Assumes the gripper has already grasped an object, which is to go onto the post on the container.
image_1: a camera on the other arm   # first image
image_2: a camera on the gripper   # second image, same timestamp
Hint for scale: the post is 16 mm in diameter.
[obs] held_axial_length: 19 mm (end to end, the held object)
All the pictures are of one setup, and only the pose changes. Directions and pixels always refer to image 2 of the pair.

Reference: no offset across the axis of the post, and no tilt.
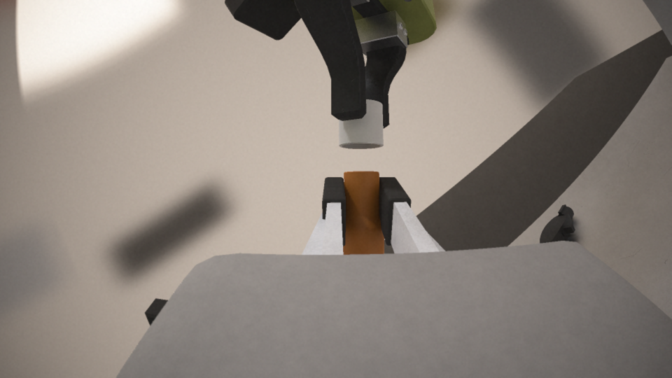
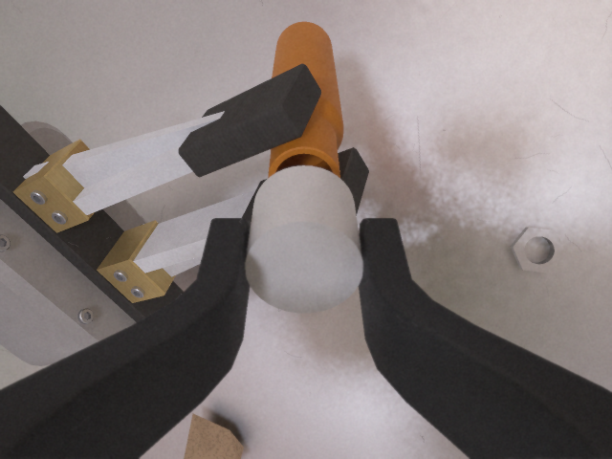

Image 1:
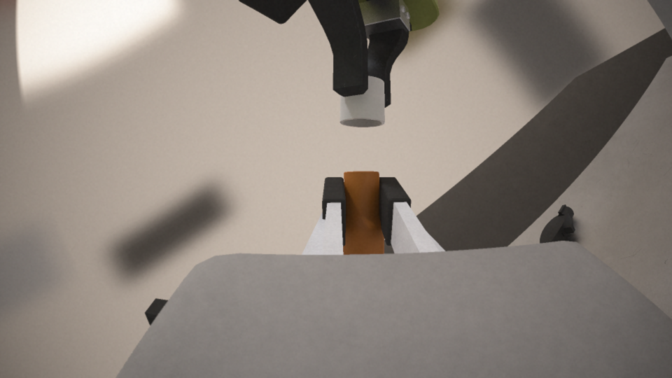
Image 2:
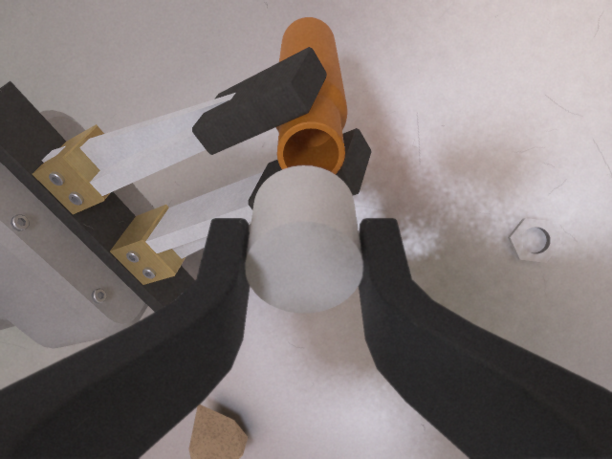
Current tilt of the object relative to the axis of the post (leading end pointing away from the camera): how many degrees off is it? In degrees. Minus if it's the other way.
-1
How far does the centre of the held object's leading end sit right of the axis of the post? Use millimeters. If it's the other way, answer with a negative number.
-1.6
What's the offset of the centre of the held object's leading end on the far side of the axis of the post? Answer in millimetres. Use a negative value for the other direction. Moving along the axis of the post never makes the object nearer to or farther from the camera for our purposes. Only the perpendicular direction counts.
+1.5

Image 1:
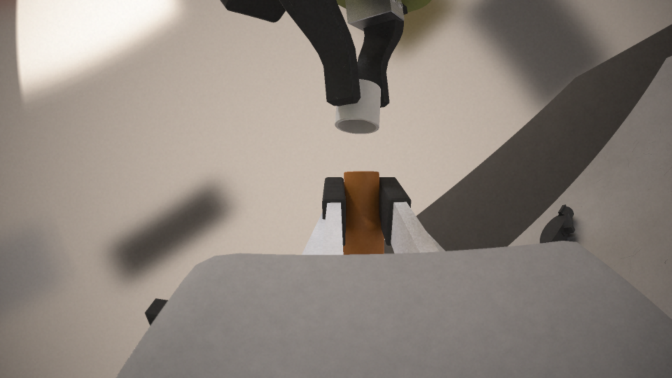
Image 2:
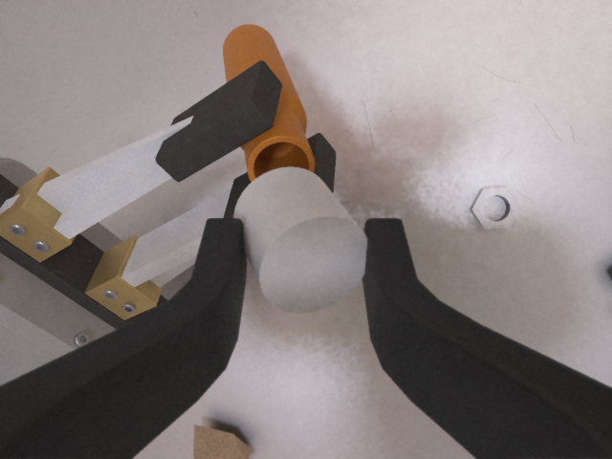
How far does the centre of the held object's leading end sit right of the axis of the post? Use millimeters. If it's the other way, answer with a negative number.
-2.1
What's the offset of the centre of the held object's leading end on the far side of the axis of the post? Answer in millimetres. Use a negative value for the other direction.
-1.2

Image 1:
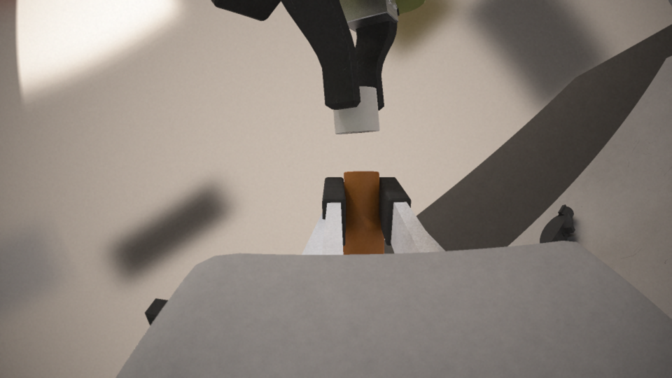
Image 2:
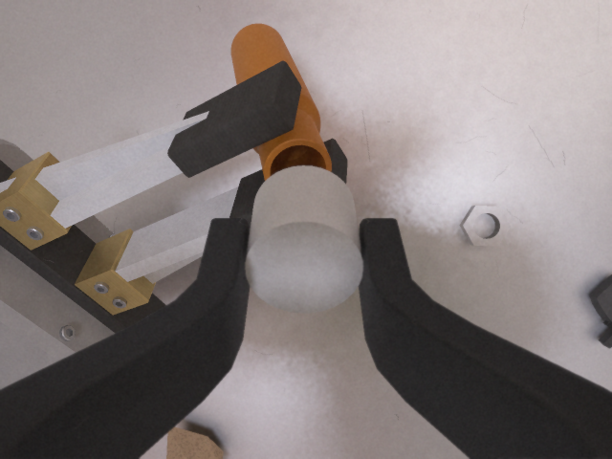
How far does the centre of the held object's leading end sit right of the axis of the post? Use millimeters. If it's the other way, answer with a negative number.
-1.3
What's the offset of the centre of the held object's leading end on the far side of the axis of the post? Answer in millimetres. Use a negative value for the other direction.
-1.3
